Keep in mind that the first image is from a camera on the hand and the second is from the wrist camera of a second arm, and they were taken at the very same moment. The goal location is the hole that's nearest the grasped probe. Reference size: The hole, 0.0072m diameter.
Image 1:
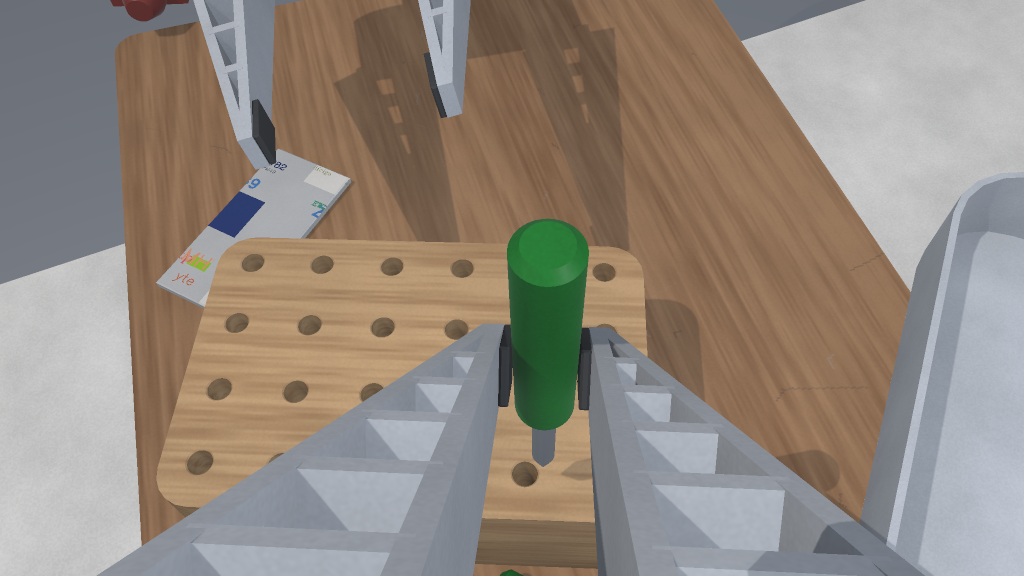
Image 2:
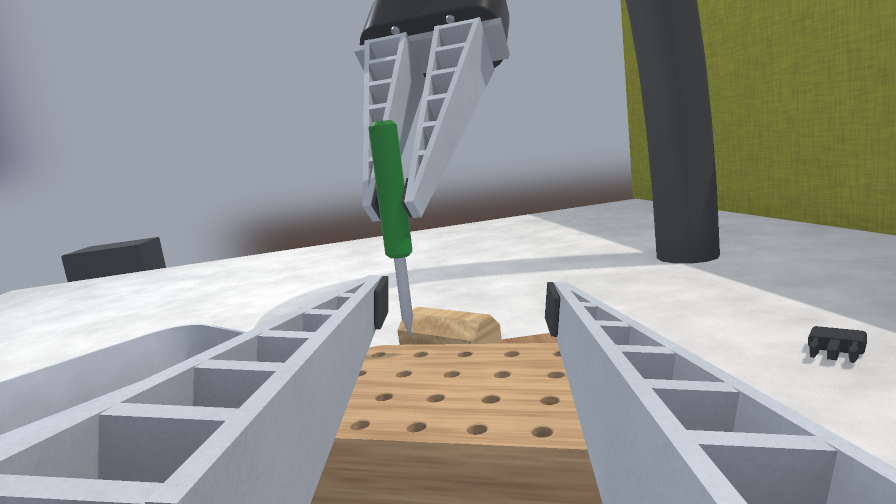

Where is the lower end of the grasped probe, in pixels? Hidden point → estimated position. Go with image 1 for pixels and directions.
[543, 465]
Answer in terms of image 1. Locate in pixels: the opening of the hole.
[524, 473]
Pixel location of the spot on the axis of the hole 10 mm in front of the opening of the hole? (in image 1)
[524, 459]
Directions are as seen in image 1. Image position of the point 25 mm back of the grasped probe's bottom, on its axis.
[543, 429]
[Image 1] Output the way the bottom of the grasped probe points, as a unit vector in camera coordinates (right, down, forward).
[0.02, 0.53, 0.85]
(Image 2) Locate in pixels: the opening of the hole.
[420, 354]
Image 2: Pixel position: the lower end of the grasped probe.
[409, 334]
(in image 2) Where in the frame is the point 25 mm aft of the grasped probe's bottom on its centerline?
[403, 285]
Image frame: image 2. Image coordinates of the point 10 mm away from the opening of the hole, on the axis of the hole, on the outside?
[417, 334]
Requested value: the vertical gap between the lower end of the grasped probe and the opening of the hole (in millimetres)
10
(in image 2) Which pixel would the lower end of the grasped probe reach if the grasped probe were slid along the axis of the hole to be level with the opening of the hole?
[412, 353]
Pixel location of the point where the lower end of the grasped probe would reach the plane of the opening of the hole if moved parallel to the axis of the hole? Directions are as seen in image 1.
[542, 478]
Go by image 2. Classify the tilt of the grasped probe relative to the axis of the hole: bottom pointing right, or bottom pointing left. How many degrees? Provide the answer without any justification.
1° left
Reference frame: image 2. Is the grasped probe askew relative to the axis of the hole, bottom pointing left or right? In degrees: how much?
1° left
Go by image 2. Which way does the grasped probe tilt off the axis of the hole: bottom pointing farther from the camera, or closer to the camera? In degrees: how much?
2° closer
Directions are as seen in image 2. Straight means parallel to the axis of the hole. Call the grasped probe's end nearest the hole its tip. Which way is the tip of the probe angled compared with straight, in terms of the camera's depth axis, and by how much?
Toward the camera, 2°
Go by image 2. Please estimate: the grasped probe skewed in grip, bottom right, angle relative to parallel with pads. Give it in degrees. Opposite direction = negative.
0
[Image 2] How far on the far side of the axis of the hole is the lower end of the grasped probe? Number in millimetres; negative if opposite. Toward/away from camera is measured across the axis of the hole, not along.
3
